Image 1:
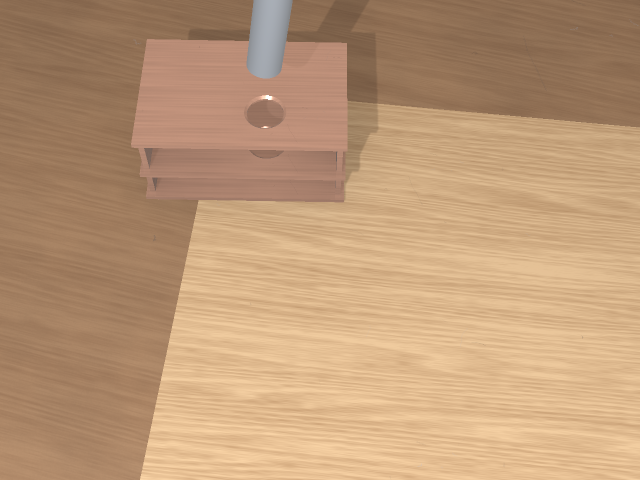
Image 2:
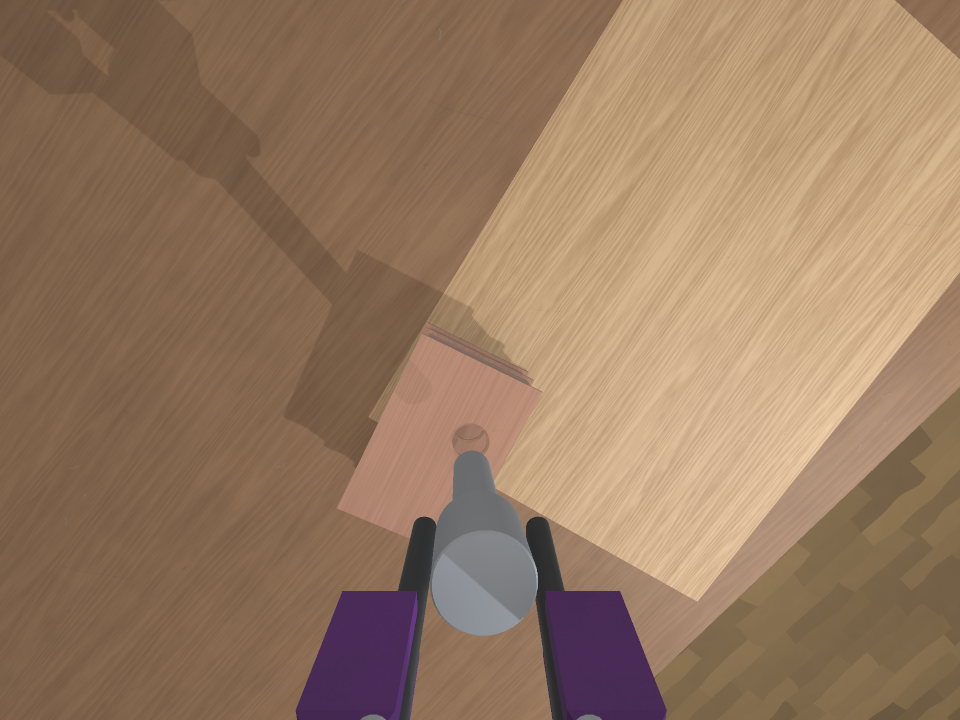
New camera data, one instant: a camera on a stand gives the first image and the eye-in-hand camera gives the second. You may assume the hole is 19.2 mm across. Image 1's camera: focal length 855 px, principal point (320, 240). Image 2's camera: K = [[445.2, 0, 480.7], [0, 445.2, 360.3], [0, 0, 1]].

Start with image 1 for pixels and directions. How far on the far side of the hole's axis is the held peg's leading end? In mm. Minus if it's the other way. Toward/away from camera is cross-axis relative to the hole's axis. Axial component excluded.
0
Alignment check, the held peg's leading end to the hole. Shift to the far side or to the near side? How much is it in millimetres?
0 mm
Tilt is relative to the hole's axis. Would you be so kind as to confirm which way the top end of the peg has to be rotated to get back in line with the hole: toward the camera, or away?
Toward
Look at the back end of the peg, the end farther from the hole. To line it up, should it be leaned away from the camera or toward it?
Toward it
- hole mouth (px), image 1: (265, 111)
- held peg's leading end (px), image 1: (264, 65)
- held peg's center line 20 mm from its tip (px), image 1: (268, 34)
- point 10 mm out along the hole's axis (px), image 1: (264, 99)
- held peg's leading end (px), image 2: (471, 468)
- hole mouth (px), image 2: (469, 442)
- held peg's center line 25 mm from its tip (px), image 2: (473, 486)
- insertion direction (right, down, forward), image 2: [-0.05, -0.20, 0.98]
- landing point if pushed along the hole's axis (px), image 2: (469, 440)
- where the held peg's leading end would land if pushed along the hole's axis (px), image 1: (266, 111)
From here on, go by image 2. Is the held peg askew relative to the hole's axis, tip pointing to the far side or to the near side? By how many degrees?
8.8 degrees to the far side
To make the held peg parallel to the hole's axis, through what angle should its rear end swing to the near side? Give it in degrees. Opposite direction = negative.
-8.8
